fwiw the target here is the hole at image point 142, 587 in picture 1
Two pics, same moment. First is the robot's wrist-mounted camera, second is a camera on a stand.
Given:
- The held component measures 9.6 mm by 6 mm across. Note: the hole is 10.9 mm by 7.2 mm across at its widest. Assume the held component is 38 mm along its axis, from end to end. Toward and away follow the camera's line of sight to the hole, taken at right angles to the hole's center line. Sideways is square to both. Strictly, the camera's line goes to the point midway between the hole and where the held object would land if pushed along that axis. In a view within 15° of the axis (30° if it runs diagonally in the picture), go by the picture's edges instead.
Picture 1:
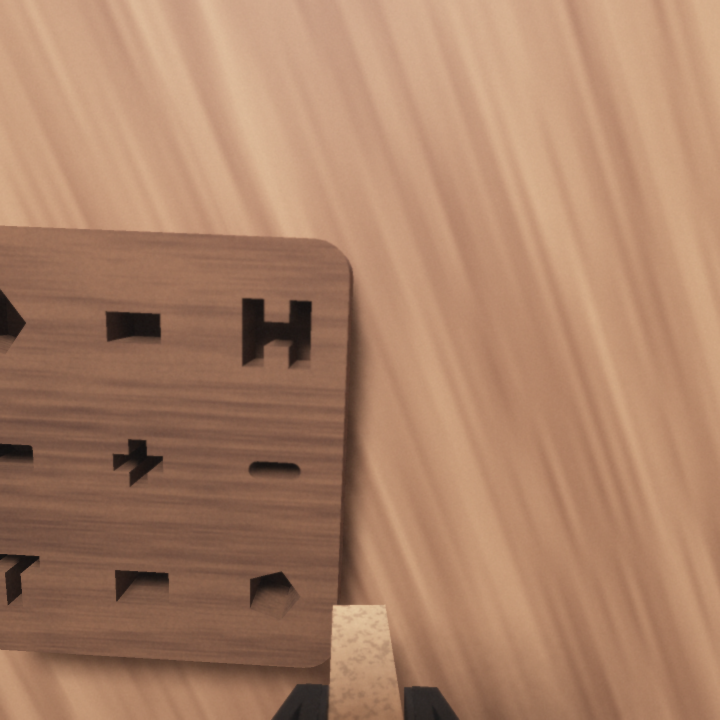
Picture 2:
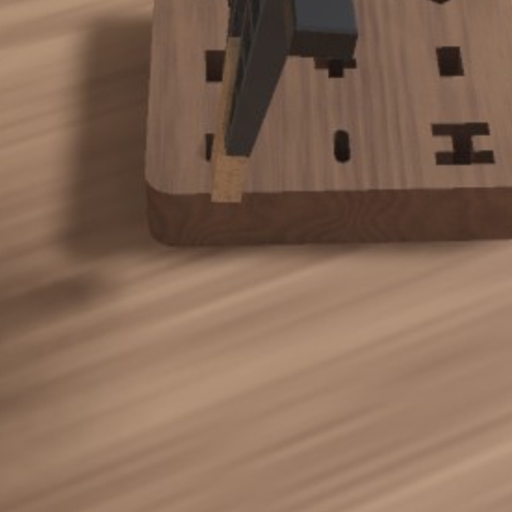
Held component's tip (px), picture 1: [359, 620]
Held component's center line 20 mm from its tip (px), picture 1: [363, 703]
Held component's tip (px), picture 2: [224, 184]
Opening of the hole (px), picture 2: [220, 65]
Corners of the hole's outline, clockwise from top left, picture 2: [205, 50], [236, 49], [236, 81], [204, 82]
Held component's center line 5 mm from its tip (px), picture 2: [227, 168]
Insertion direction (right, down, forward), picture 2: [-0.01, 0.81, 0.59]
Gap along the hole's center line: 7.2 mm
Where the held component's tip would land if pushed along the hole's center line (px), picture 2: [225, 208]
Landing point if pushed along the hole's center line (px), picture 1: [360, 595]
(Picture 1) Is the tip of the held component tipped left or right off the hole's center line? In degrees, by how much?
Left, 1 degree
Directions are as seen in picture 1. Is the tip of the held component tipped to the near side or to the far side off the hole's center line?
Far side
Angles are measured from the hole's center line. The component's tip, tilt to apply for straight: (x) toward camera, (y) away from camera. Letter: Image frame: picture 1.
x
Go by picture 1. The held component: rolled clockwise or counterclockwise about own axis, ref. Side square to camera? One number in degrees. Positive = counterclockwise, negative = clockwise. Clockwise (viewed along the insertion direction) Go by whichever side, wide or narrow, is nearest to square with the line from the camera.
-3
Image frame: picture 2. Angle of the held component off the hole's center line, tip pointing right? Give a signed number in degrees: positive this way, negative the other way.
-7
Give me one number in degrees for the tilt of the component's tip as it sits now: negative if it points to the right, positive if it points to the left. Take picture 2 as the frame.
+7°
